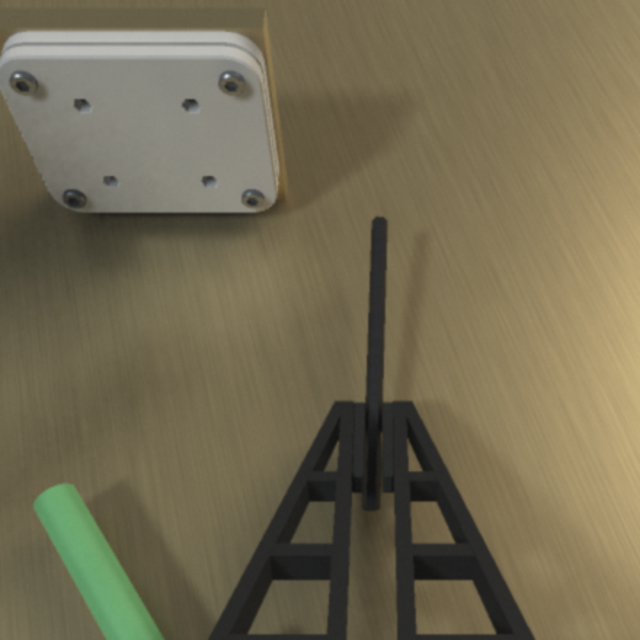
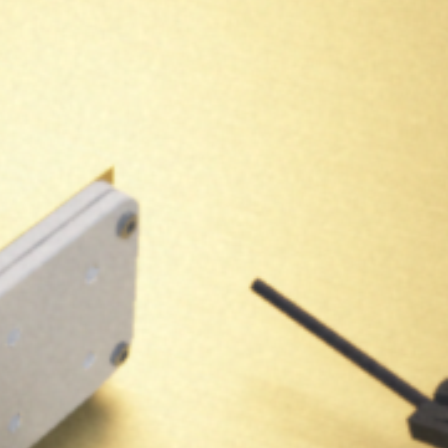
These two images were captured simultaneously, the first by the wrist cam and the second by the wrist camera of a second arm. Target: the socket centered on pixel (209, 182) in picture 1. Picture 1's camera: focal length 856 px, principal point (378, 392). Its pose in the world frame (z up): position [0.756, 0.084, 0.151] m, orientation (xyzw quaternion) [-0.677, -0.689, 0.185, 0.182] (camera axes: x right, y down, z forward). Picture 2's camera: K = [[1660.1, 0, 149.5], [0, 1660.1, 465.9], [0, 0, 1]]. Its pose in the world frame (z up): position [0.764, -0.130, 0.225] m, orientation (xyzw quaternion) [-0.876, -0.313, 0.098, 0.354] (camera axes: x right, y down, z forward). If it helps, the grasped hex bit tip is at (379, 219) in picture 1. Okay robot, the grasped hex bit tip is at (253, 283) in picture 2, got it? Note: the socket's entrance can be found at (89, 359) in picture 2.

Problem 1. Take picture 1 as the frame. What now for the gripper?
Tilt the grasped hex bit's back end 9° closer to the camera, pivoting on its tip. Shift the grasped hex bit 36.3 mm left and 5.8 mm farther from the camera. Then guide it straight in.
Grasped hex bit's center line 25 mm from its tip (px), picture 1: (376, 328)
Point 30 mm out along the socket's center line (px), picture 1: (194, 294)
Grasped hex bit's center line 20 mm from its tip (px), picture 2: (335, 340)
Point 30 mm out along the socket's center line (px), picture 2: (220, 434)
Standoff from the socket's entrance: 11.5 mm
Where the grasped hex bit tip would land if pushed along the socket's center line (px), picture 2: (205, 258)
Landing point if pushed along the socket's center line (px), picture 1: (379, 178)
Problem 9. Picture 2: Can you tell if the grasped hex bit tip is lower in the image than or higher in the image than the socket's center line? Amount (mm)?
27.6 mm higher
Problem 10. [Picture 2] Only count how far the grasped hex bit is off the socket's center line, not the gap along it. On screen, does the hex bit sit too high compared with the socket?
Yes
